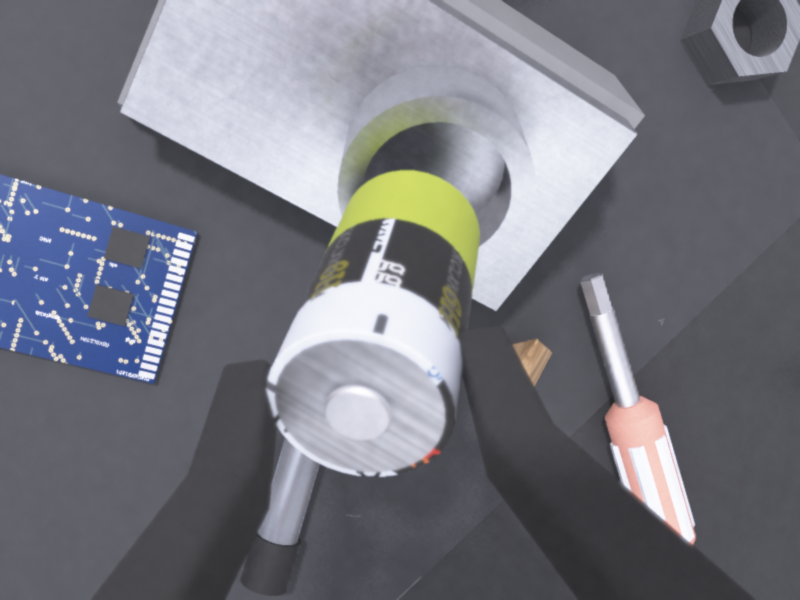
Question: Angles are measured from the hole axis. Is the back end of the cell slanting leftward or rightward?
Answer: It slants leftward.

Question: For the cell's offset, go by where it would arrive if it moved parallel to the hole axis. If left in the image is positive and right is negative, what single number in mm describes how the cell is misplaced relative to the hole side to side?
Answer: +5.1 mm

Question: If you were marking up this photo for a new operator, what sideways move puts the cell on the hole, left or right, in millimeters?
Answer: Right, 5.1 mm

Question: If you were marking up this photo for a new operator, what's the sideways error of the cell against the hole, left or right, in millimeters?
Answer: Left, 5.1 mm

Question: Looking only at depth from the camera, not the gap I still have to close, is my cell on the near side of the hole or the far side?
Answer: It's on the far side.

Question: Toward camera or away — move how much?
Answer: 5.0 mm toward the camera.
